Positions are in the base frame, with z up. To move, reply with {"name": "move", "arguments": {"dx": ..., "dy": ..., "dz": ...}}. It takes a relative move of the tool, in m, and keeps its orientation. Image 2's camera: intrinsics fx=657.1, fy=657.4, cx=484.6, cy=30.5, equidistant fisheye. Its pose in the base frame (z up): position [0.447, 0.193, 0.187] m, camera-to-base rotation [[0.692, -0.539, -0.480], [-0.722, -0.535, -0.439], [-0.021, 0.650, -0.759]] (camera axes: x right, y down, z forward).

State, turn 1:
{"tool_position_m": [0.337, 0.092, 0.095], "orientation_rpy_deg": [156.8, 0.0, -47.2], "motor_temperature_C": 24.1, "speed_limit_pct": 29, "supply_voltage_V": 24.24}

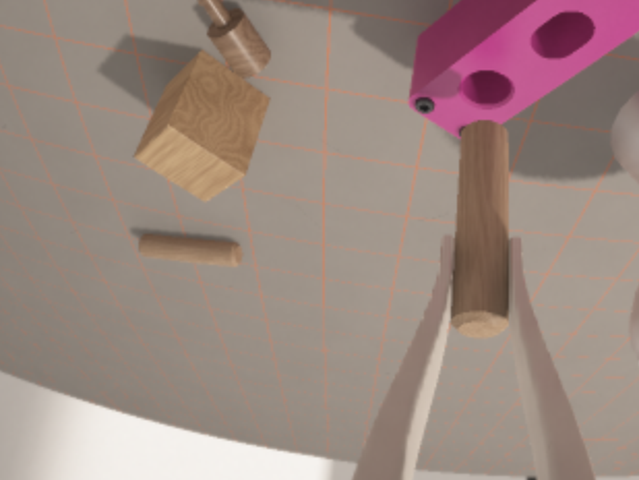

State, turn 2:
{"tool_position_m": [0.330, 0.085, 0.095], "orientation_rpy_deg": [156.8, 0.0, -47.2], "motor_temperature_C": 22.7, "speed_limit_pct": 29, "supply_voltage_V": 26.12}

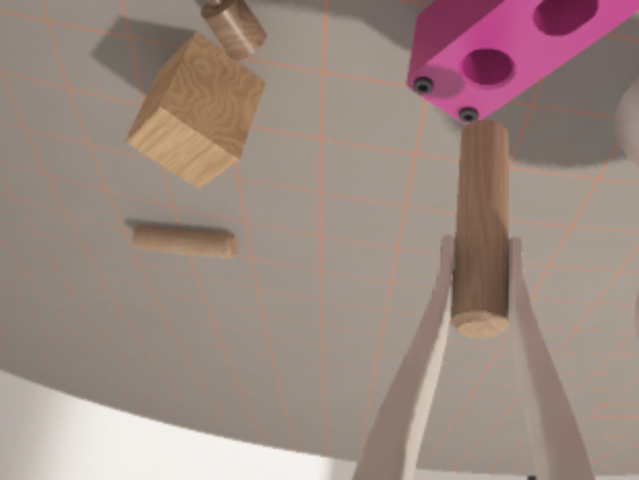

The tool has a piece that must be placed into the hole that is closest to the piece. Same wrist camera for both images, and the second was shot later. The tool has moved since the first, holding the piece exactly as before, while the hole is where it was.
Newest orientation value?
[156.8, 0.0, -47.2]
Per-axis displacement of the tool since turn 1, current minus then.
[-0.007, -0.007, 0.000]
